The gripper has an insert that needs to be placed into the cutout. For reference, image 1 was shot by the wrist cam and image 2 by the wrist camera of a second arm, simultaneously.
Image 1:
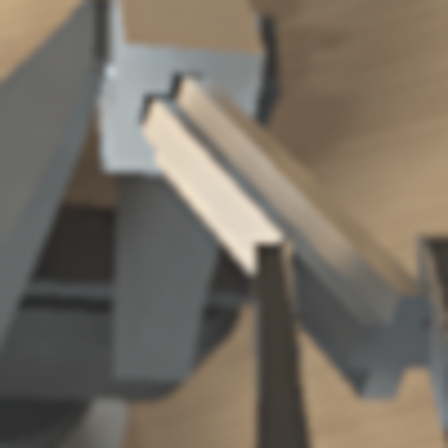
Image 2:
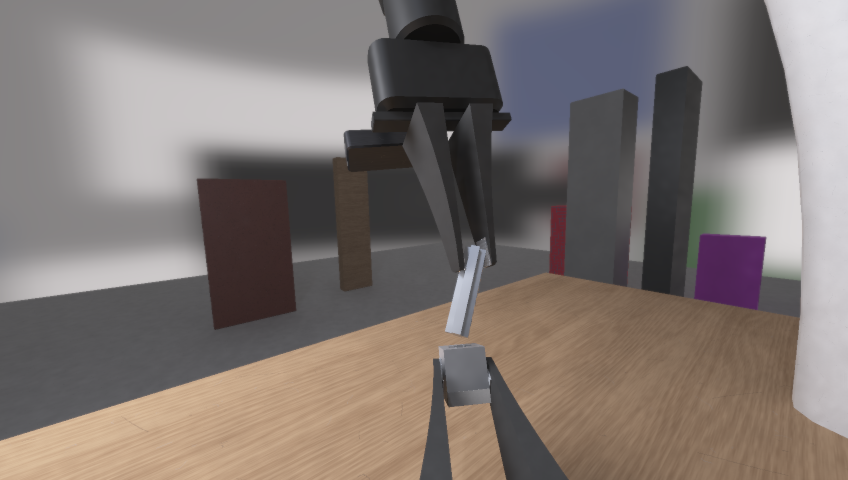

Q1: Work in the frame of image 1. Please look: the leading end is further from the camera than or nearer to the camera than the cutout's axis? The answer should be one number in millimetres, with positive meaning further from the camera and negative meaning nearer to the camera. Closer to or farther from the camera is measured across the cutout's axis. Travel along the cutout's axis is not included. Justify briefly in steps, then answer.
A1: Image 1: leading end at [185, 121], cutout at [184, 111]
Image 2: leading end at [456, 334], cutout at [460, 346]
Let g be the gap along the axis, d the offset away from image 1's camera, and s the offset to the right in image 1
s ≈ -0.2 mm
In image 1 it looks 1.1 mm out along the axis: 0.57 g + 0.82 d = 1.1
In image 2 it looks 5.5 mm out along the axis: 1.0 g - 0.09 d + 0.05 s = 5.5
Solving: g = 5.3 mm, d = -2.3 mm
Answer: -2.3

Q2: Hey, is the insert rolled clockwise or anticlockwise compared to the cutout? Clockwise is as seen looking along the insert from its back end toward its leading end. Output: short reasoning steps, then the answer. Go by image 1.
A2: Across its leading end, its midline runs from [170, 161] to [200, 80]
Matched to the cutout, that would run from [180, 161] to [190, 80]
So it's rolled about 15° clockwise
Answer: clockwise

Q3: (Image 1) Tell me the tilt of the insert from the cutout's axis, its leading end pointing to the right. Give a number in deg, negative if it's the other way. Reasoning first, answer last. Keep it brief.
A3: Leading end at [185, 121]
30 mm back along its center line: [307, 251]
If it were straight, that would be at [216, 281]
The difference has a component of 95.7 px to the right
At about 8.87 px/mm, that's 95.7 / 8.87 = 10.8 mm
Its back end leans asin(10.8 / 30) = 21° that way, so its leading end points to the left
Answer: -21

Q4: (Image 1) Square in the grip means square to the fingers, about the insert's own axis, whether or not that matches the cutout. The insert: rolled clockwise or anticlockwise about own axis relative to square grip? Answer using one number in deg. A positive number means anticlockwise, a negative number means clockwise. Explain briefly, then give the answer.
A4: Across its leading end, its midline runs from [170, 161] to [200, 80]
Square in the fingers, that would run from [186, 159] to [184, 81]
So it's rolled about 25° clockwise
Answer: -25

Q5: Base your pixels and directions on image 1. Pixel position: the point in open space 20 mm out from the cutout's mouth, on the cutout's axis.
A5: [203, 207]

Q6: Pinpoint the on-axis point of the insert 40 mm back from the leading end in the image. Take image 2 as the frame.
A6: [473, 261]

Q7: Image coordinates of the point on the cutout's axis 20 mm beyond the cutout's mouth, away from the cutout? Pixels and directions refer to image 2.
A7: [456, 304]

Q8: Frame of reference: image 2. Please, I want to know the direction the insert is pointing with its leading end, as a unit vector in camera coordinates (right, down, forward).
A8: [-0.27, 0.90, -0.35]

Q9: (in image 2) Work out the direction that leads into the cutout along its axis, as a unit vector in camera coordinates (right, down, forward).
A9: [0.08, 0.97, -0.24]

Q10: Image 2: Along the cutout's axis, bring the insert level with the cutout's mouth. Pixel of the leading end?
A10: [457, 345]

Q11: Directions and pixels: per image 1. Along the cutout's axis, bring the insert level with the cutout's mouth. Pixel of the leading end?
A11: [180, 97]

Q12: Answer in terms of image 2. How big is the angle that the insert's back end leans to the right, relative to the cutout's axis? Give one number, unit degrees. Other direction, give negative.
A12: 19

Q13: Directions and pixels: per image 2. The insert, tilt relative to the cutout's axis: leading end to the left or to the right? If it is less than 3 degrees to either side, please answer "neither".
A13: left
